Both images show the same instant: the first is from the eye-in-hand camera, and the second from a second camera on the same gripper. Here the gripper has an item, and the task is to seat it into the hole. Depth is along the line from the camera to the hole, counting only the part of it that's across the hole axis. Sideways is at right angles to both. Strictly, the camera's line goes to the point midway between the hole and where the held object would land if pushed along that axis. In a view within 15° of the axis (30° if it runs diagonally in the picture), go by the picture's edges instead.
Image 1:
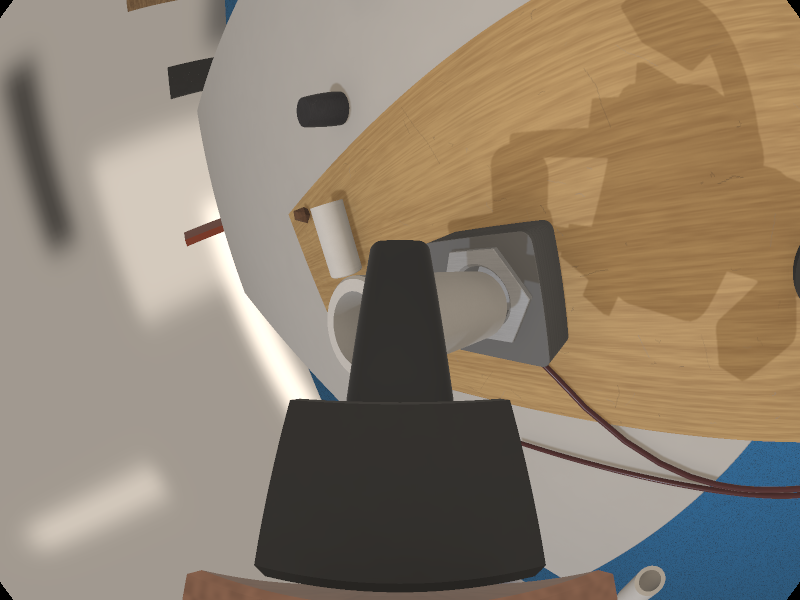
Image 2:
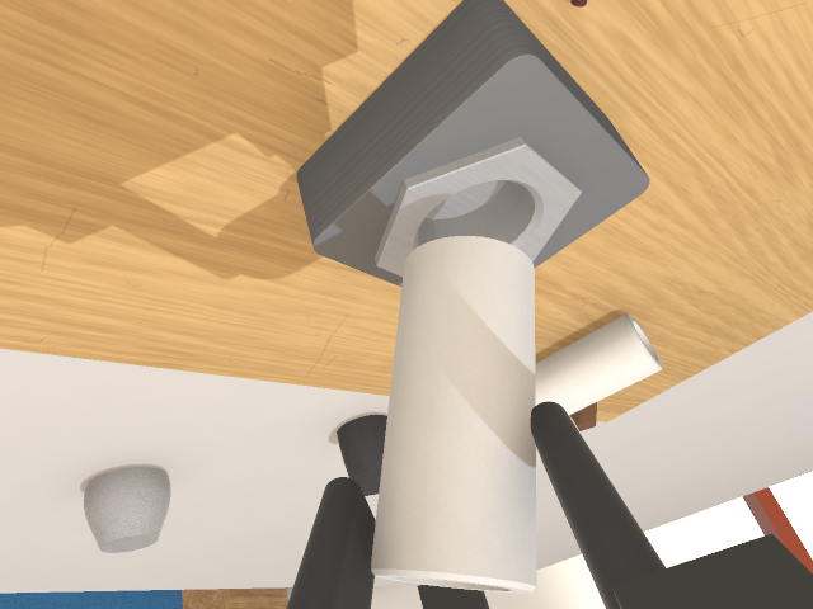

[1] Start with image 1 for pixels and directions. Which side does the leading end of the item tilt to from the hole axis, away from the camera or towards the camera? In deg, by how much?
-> Away, 18 degrees

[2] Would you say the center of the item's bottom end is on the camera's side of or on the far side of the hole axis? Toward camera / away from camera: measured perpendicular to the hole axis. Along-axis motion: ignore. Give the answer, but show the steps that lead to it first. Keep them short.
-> Image 1: leading end at [475, 305], hole at [481, 297]
Image 2: leading end at [468, 272], hole at [478, 230]
Let g be the gap along the axis, d the offset away from image 1's camera, and s the offset downward in image 1
s ≈ 2.3 mm
In image 1 it looks 4.8 mm out along the axis: 0.71 g + 0.71 d - 0.01 s = 4.8
In image 2 it looks -7.4 mm across the axis (right is positive): 0.78 d + 0.63 s = -7.4
Solving: g = 18.1 mm, d = -11.3 mm
So: Camera's side

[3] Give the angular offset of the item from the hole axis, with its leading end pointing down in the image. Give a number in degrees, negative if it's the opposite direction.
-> 11
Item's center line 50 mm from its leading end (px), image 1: [414, 318]
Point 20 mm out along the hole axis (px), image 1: [460, 311]
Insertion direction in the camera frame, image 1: [0.75, -0.40, 0.53]
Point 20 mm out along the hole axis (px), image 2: [501, 281]
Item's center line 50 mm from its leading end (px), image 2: [459, 448]
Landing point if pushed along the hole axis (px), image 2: [449, 224]
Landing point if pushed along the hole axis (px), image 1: [494, 292]

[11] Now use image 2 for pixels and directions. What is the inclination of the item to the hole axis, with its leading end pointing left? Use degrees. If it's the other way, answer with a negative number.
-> -21

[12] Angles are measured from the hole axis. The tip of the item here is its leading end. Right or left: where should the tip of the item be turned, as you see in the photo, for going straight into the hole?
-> left
